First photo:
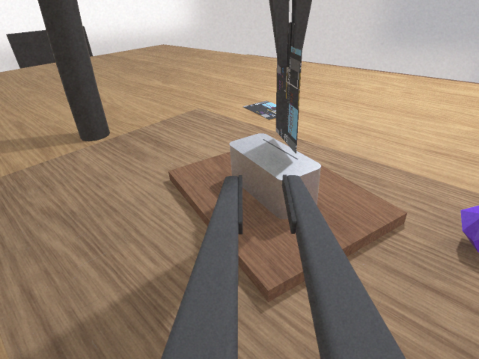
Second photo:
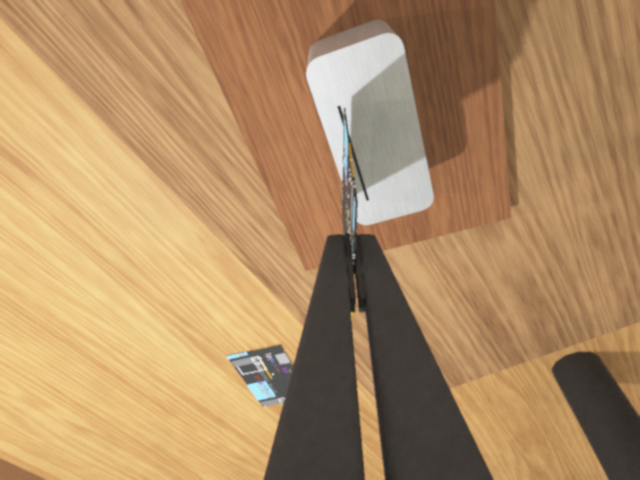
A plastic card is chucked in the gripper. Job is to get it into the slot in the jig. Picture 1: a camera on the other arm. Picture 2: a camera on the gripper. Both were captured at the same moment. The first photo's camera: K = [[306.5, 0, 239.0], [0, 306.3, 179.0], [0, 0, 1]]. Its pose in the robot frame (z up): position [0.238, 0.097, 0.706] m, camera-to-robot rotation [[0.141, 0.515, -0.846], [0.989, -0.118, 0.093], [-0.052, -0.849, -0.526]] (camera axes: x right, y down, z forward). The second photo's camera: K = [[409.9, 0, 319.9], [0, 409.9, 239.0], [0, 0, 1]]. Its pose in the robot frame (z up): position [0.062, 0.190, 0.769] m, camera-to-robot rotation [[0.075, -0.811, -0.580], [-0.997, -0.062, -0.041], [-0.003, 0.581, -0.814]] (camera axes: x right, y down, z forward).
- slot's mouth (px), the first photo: (279, 148)
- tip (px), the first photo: (285, 141)
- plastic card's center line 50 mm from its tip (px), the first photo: (287, 89)
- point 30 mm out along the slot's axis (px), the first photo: (279, 119)
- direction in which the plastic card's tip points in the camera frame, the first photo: [0.05, 0.85, 0.52]
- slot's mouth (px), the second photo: (354, 156)
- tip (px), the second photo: (343, 161)
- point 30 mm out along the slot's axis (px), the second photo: (358, 184)
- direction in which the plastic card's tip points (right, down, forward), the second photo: [0.01, -0.58, 0.81]
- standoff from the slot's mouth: 7 mm
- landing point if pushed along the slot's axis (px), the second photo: (342, 156)
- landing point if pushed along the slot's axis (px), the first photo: (285, 147)
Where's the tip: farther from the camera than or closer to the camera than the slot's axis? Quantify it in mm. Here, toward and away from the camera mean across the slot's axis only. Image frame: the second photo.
closer, 1 mm
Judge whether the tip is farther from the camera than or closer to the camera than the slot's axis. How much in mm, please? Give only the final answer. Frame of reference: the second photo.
closer, 1 mm
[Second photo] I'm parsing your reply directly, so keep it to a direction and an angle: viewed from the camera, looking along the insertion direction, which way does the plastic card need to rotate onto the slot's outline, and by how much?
counterclockwise 18°
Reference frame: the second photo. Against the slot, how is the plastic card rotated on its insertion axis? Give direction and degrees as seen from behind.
Clockwise 18°
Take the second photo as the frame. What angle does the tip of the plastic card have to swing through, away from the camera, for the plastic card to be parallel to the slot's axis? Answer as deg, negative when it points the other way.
0
